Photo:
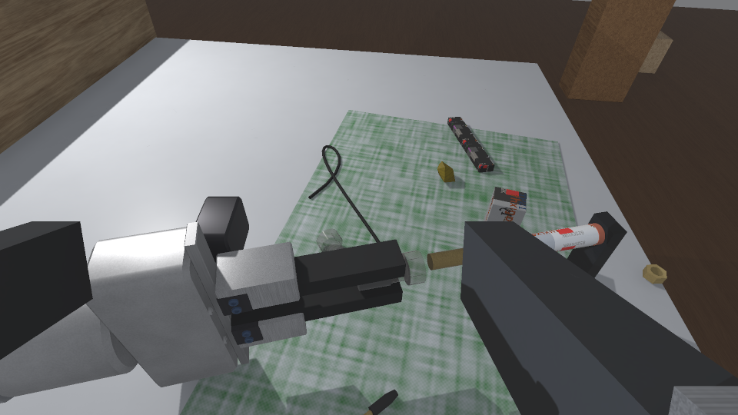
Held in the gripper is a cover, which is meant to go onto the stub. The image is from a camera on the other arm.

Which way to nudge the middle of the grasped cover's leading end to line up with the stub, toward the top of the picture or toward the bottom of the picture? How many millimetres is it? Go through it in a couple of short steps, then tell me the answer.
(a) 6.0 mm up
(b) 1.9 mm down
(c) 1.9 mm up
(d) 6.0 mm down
Leading end at (420, 266), stub at (429, 261)
Gap along the axis ≈ 6.3 mm
Pushed straight on, it lands at (429, 264)
Its miss has a component of 2.8 px toward the bottom of the picture
Scale that way ≈ 1.47 px/mm
Offset = 2.8 / 1.47 = 1.9 mm
Answer: c

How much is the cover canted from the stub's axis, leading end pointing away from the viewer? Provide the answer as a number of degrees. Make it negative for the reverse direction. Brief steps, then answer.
If it were straight, the cover would be seen about 73° from end-on
It's seen about 74° from end-on
Its tail end leans 74 - 73 = 1° away from the viewer, so its leading end points toward the viewer
Answer: -1

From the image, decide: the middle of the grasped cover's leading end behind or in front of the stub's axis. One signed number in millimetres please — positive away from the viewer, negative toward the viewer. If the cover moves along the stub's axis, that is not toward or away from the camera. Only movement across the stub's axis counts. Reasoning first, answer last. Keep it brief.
Leading end at (420, 266), stub at (429, 261)
Gap along the axis ≈ 6.3 mm
Pushed straight on, it lands at (429, 264)
Its miss has a component of 1.1 px away from the viewer
Scale that way ≈ 0.47 px/mm
Offset = 1.1 / 0.47 = 2.3 mm
Answer: 2.3

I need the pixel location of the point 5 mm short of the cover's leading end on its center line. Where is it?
(413, 267)

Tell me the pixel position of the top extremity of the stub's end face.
(428, 253)

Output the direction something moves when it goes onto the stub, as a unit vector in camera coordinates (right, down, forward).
[0.97, -0.13, 0.19]

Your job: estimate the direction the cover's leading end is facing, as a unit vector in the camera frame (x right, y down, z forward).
[0.97, -0.15, 0.17]
